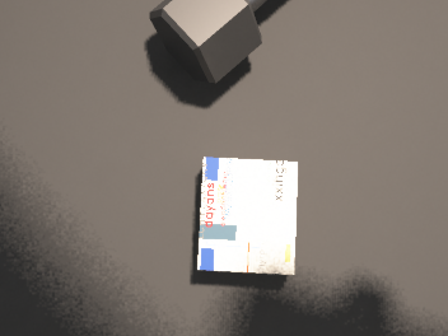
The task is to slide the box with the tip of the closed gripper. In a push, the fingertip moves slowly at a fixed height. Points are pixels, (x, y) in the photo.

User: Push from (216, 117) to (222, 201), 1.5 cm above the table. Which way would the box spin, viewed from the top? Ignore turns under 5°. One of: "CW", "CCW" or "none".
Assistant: CCW
